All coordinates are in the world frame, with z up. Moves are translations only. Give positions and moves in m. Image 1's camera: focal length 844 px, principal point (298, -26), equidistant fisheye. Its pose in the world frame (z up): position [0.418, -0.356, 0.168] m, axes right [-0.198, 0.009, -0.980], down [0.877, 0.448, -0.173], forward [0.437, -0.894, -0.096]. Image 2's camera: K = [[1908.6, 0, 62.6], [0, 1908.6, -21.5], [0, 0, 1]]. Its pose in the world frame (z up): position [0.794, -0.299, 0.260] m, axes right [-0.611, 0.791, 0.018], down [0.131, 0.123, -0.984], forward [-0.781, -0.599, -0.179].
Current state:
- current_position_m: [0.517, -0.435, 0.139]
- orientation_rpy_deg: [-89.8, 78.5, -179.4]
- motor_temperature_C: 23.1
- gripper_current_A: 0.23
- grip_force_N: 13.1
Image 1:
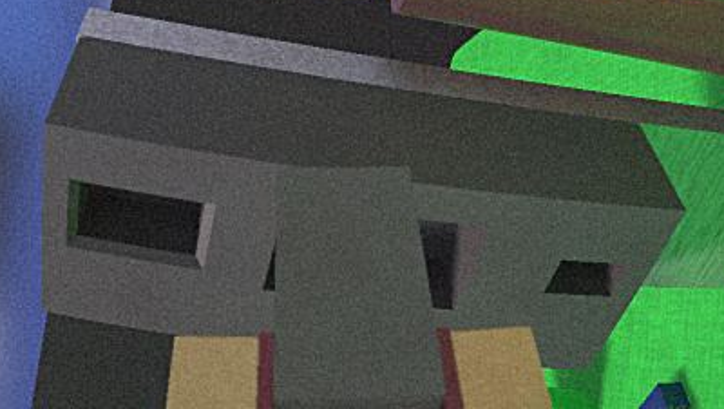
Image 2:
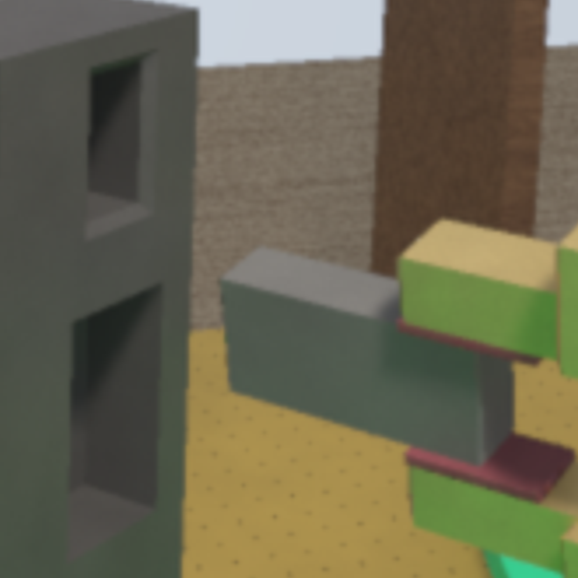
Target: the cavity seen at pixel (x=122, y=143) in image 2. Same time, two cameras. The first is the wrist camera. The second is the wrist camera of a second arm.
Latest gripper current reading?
0.23 A
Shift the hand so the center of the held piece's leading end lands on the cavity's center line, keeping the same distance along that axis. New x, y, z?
[0.542, -0.435, 0.175]
